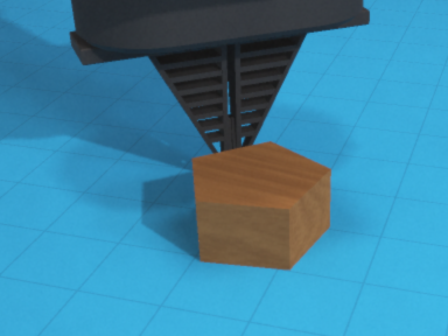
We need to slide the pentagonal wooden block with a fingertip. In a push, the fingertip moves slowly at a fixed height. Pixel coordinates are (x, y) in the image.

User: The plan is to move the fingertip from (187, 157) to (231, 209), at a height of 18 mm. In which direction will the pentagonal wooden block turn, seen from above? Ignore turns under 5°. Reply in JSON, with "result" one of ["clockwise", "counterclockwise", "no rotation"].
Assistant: {"result": "counterclockwise"}
